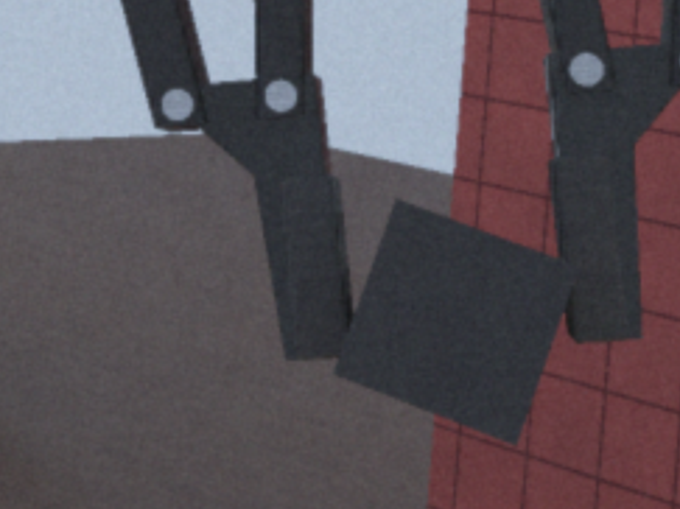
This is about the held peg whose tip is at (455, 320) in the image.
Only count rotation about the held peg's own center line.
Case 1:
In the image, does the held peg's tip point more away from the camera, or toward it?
Toward
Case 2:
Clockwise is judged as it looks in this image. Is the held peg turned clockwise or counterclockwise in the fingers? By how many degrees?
Clockwise, 25 degrees
